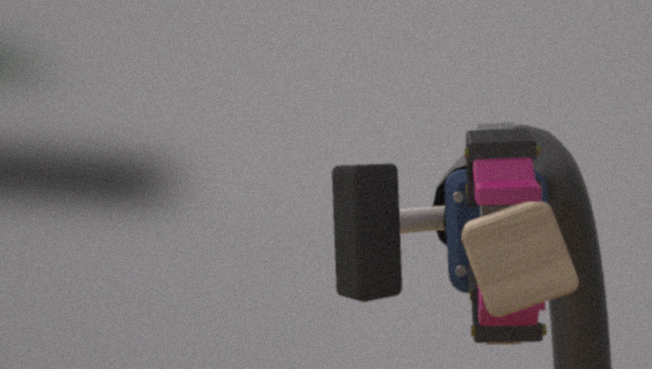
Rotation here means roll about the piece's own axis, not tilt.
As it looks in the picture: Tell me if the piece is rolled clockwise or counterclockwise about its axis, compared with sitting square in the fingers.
Counterclockwise
